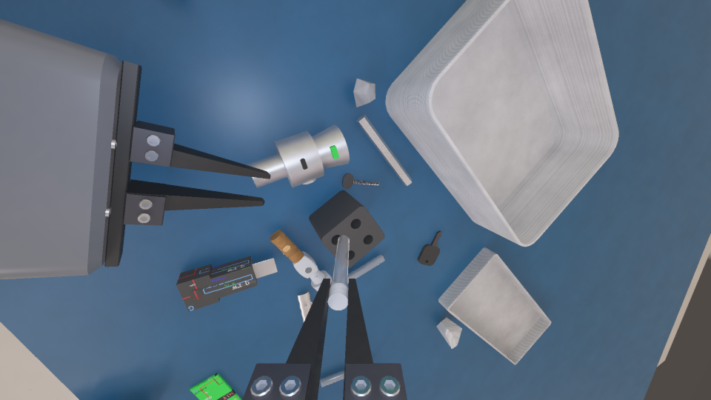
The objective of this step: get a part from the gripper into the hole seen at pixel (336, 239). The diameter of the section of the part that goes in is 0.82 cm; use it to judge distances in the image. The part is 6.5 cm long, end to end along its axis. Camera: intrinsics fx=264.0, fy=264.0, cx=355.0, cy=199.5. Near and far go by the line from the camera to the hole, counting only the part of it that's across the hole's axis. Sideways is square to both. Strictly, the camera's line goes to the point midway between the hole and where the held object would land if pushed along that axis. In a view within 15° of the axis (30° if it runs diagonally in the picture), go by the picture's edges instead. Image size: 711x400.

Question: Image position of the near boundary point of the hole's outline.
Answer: [333, 236]
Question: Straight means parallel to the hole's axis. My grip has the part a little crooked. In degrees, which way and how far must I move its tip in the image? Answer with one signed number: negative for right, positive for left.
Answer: 18°
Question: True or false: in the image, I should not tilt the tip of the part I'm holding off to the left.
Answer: False
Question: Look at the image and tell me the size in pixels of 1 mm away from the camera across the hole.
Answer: 1.1
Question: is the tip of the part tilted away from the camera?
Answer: yes
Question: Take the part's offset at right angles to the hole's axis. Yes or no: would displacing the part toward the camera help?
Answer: No
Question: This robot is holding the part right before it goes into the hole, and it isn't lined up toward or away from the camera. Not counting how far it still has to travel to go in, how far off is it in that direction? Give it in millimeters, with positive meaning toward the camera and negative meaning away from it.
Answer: +8.1 mm
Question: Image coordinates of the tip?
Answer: [343, 240]
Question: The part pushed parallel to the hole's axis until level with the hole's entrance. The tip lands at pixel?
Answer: [335, 229]
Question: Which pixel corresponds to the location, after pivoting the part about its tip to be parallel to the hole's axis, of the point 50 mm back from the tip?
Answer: [374, 280]
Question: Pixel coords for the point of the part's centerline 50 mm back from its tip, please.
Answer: [339, 283]
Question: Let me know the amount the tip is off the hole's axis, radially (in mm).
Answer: 9.1 mm
